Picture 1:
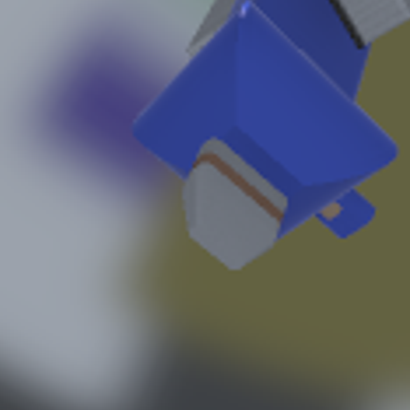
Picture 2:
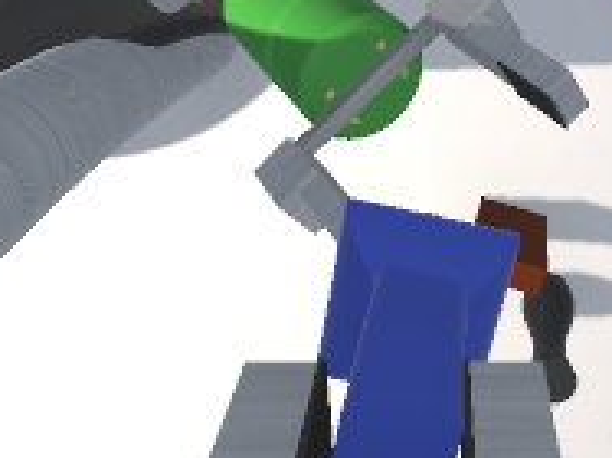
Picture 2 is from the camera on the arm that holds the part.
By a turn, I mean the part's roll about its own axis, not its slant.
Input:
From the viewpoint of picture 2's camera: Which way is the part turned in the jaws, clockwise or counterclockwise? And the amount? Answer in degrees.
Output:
12.2 deg clockwise
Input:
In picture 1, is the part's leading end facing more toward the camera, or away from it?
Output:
Toward
